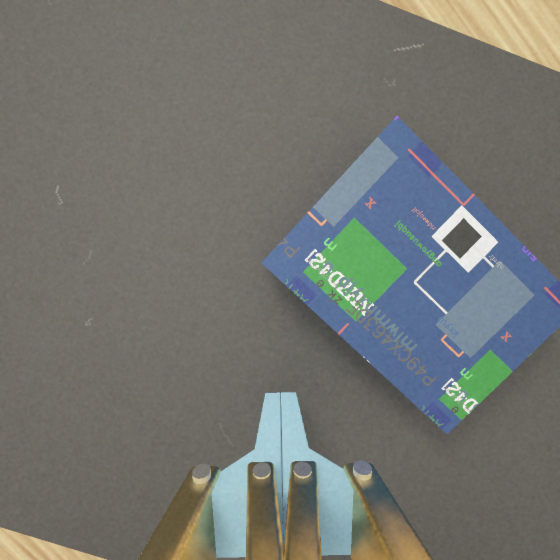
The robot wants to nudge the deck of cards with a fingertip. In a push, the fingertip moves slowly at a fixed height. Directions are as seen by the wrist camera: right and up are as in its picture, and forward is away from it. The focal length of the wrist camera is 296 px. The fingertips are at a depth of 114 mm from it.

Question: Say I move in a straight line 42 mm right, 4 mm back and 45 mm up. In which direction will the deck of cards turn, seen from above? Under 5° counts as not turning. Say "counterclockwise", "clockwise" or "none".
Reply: none
